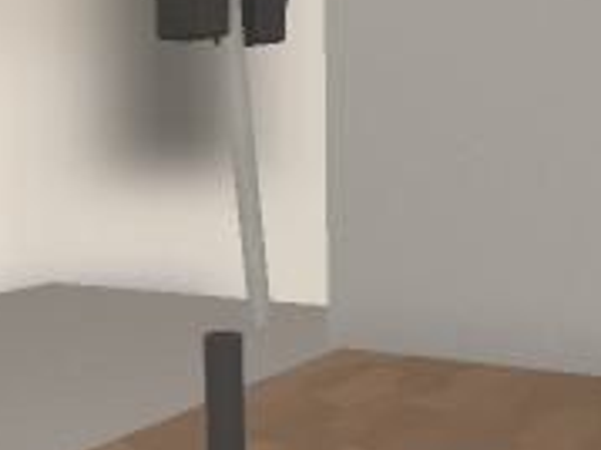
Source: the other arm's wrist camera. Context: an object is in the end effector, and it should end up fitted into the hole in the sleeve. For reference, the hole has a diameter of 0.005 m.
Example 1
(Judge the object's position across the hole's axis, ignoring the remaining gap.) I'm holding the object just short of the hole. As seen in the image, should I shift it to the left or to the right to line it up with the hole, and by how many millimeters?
To the left, 8 mm
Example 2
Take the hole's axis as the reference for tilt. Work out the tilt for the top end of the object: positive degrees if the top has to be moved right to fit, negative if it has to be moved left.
+5°
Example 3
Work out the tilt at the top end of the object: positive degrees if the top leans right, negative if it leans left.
-5°
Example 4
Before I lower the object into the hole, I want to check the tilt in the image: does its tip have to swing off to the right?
No
